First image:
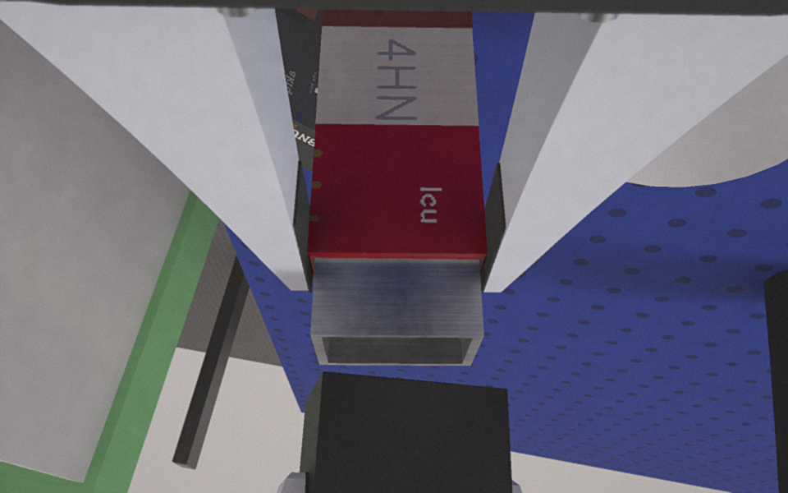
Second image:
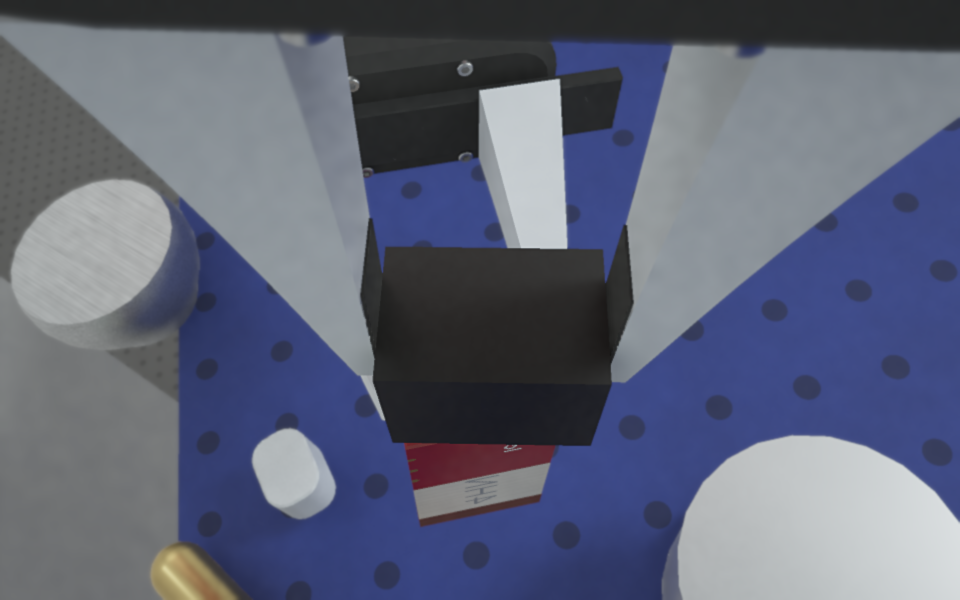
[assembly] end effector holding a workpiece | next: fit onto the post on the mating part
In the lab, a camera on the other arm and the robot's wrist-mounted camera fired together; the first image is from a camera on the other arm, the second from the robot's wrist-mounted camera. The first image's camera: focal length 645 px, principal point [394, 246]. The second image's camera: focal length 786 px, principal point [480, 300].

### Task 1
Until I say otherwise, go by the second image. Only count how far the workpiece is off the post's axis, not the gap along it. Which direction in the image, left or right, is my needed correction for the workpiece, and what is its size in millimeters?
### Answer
Left, 4.1 mm
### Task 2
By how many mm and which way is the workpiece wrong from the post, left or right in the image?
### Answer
4.1 mm right
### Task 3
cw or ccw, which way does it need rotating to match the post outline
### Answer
ccw
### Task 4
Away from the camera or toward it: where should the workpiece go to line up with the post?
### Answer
Away from it
